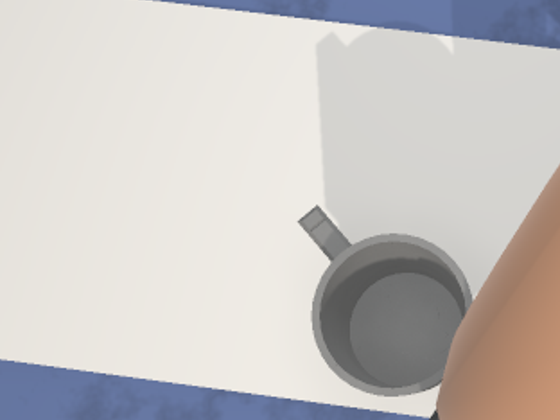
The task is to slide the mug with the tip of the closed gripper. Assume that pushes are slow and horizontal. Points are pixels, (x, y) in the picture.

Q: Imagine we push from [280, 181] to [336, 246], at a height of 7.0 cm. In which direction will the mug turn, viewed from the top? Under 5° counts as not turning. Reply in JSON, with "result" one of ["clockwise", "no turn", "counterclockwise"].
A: {"result": "no turn"}
